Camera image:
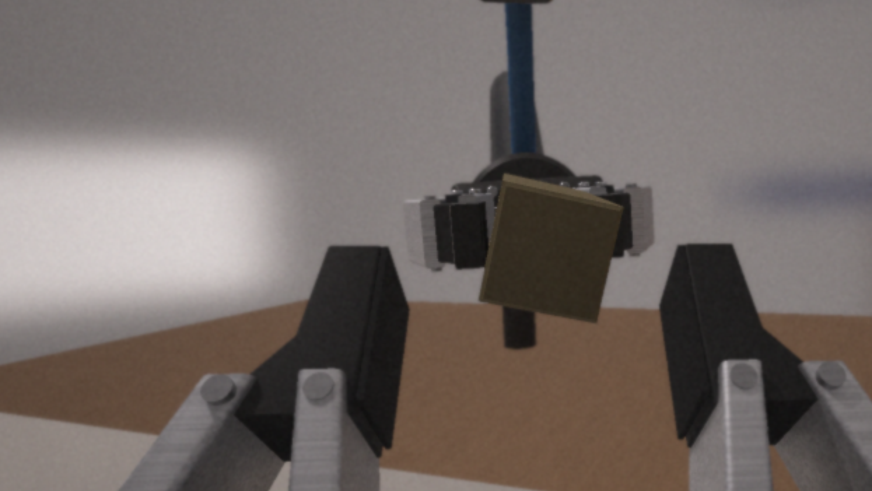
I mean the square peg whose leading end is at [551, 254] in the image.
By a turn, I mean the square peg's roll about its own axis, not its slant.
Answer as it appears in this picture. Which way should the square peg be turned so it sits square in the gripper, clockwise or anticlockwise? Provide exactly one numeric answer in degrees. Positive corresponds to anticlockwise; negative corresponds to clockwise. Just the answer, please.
15.8
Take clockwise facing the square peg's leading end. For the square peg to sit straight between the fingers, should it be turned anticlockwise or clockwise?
anticlockwise
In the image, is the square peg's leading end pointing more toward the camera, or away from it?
toward
